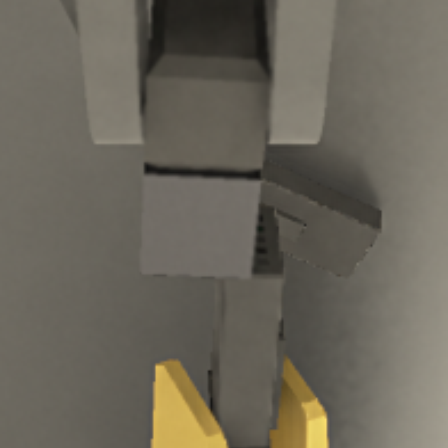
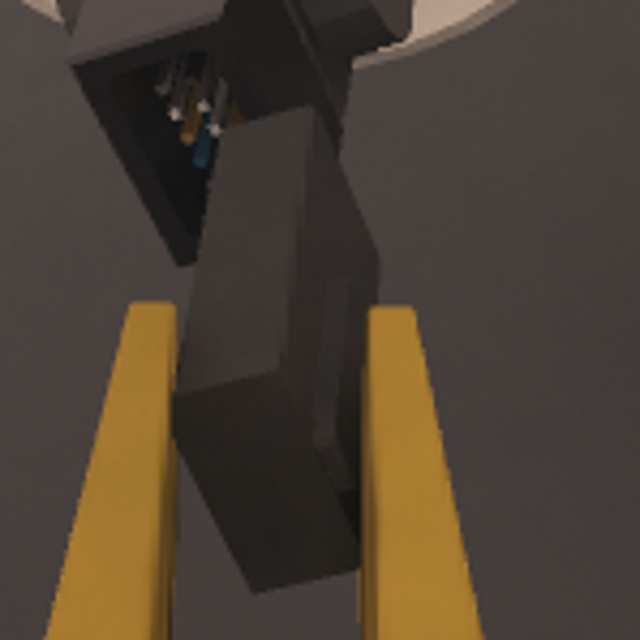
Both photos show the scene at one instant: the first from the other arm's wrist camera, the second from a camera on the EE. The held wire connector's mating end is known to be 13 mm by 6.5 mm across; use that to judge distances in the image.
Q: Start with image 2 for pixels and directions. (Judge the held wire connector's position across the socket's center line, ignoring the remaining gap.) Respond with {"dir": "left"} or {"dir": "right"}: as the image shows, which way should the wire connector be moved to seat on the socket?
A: {"dir": "left"}
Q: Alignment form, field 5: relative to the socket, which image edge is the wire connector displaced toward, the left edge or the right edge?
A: Right edge
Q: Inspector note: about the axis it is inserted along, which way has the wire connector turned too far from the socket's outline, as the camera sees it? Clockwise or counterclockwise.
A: clockwise
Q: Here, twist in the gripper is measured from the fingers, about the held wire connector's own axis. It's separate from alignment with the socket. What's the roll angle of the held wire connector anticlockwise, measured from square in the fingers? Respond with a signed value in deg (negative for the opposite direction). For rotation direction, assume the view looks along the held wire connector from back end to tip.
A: 21.6
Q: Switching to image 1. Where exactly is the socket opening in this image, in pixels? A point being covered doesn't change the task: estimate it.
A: (195, 226)
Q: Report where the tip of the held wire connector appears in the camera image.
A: (251, 239)
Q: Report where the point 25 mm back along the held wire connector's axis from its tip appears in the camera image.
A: (239, 403)
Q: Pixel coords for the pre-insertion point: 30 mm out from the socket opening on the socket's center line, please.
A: (182, 425)
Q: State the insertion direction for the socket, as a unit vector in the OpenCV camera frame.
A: [0.06, -0.73, -0.68]
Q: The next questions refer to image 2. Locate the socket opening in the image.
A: (198, 147)
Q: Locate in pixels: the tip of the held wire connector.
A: (302, 196)
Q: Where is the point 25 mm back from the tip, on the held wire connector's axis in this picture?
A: (269, 449)
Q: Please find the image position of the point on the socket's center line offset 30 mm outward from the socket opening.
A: (128, 451)
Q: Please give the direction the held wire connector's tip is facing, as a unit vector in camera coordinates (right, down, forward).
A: [0.03, -0.56, 0.83]
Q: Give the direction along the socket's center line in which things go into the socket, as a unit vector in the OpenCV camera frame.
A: [0.05, -0.57, 0.82]
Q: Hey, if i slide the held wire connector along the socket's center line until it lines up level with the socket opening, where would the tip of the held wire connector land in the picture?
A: (307, 162)
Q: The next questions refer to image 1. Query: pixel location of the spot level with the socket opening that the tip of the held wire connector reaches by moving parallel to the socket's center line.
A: (254, 210)
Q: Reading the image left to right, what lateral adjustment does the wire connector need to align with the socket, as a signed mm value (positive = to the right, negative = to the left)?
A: -6.0 mm
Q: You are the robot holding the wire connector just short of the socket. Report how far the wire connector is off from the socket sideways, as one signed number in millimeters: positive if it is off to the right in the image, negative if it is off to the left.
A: +6.0 mm
